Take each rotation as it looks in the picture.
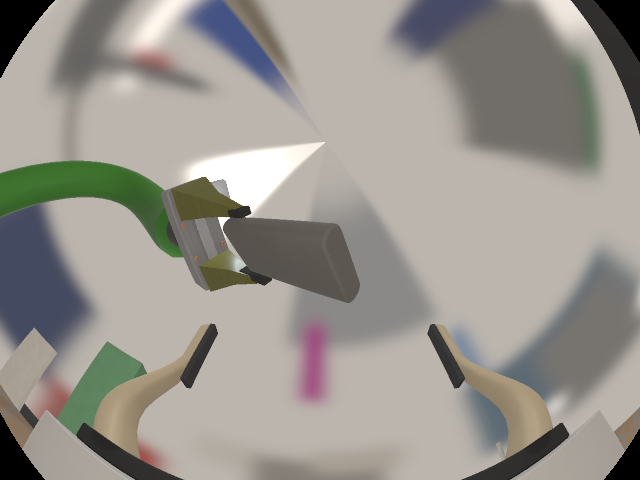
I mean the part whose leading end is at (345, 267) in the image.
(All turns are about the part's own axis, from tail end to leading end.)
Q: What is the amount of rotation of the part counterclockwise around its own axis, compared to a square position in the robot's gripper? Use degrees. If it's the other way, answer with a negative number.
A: 15
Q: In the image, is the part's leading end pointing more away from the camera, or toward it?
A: toward
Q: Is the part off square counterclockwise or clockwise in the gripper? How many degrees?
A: 15 degrees counterclockwise
